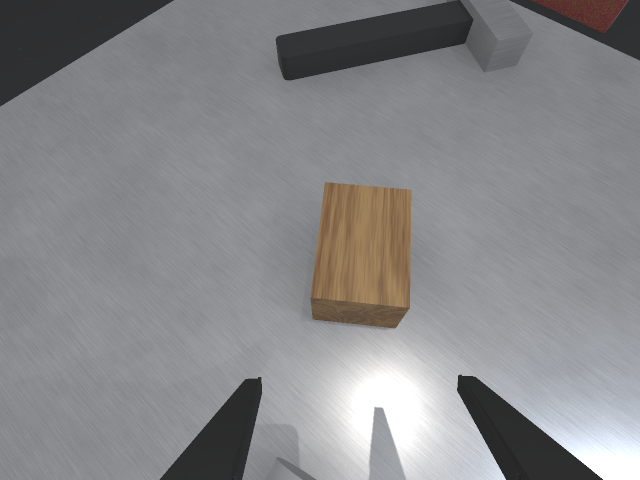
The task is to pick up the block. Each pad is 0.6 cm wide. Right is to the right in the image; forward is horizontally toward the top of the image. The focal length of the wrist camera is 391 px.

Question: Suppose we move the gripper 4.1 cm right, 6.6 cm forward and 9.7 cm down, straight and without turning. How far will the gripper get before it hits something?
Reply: About 8.1 cm

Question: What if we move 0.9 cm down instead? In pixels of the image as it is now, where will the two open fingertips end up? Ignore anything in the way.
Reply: (265, 387) and (448, 385)

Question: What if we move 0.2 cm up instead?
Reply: (260, 384) and (459, 381)

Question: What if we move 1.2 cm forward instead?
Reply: (264, 345) and (451, 343)

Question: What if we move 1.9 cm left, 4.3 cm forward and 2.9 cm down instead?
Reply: (232, 284) and (375, 282)

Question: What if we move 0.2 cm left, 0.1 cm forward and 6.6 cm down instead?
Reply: (279, 397) and (410, 395)

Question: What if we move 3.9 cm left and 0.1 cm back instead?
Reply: (137, 387) and (333, 385)

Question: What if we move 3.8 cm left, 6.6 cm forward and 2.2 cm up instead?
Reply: (151, 170) and (332, 167)
